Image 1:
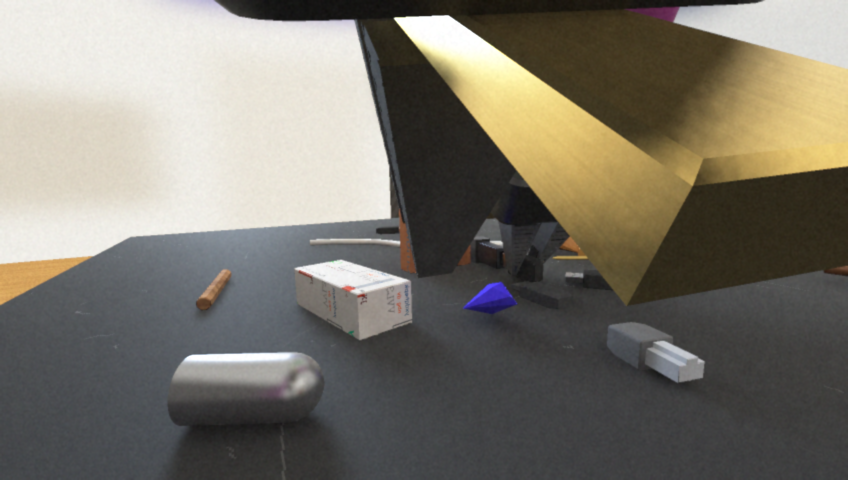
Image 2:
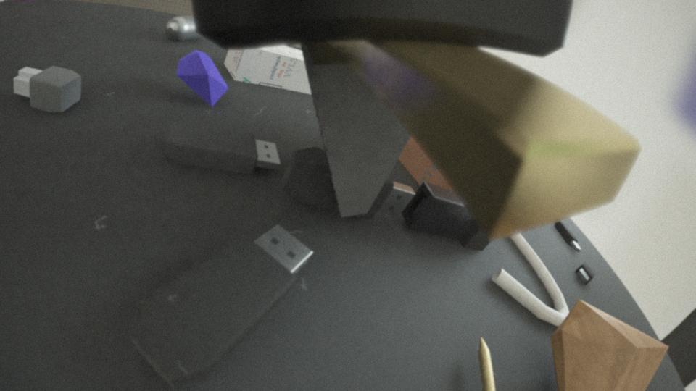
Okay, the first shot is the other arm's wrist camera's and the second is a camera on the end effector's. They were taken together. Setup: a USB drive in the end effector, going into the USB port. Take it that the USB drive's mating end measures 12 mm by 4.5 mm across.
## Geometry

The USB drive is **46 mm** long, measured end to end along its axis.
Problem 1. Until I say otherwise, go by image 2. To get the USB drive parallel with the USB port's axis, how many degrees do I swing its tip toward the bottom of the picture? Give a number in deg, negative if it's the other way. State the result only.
-0.2

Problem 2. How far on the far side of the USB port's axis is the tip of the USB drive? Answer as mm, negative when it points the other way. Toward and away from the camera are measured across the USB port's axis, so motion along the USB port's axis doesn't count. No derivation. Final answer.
0

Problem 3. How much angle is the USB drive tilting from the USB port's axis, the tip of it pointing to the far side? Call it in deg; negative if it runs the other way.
-0.3

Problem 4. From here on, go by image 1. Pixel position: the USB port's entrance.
[502, 258]

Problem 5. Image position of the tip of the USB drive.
[505, 259]

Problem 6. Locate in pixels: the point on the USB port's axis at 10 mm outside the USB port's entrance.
[508, 260]

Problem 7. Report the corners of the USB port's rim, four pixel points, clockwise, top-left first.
[499, 251], [504, 250], [504, 265], [499, 265]

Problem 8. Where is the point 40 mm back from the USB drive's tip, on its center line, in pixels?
[533, 270]

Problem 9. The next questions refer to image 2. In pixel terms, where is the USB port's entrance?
[416, 205]

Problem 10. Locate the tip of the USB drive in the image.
[405, 202]

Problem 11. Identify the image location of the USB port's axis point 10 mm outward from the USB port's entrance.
[396, 199]

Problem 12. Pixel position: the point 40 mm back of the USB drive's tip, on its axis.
[307, 175]

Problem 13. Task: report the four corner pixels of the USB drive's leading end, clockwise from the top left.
[411, 186], [415, 194], [398, 217], [395, 209]

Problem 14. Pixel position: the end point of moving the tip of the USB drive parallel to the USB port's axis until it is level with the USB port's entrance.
[416, 205]

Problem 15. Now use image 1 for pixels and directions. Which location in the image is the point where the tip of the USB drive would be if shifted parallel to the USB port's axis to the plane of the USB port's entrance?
[502, 258]
